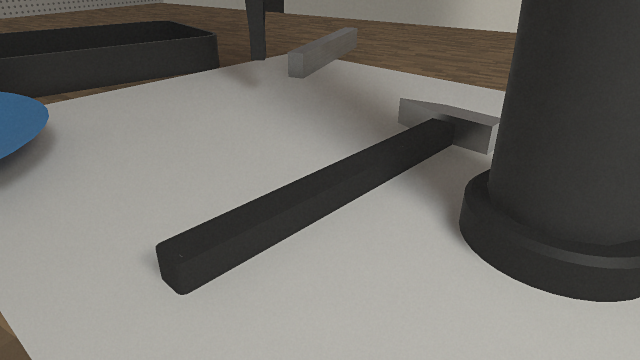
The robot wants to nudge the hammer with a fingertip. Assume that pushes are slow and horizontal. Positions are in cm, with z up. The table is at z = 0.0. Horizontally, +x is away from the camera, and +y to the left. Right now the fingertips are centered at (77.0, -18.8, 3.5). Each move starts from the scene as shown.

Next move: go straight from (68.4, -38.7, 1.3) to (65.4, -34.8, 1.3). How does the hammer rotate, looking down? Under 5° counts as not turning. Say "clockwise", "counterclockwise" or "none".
none

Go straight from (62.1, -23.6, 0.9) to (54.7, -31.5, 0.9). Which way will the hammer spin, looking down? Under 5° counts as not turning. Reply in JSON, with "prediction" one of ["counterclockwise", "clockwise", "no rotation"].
{"prediction": "counterclockwise"}

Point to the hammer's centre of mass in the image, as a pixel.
(440, 132)
